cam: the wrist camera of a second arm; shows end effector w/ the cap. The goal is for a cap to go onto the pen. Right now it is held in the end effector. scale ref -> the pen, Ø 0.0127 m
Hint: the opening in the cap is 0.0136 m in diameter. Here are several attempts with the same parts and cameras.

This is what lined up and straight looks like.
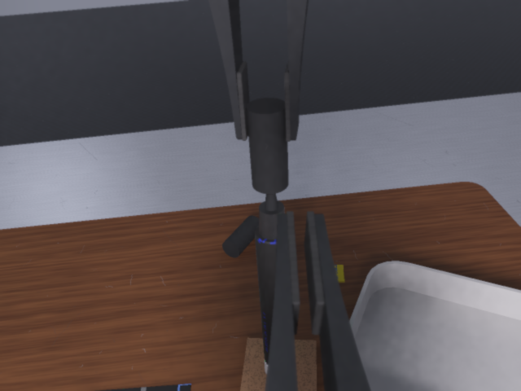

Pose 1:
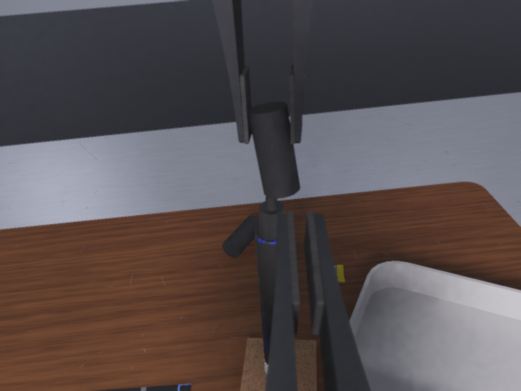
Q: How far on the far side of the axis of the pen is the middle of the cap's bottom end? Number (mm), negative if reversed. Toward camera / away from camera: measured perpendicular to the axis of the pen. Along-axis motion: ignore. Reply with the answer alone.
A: -4
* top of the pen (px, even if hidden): (270, 189)
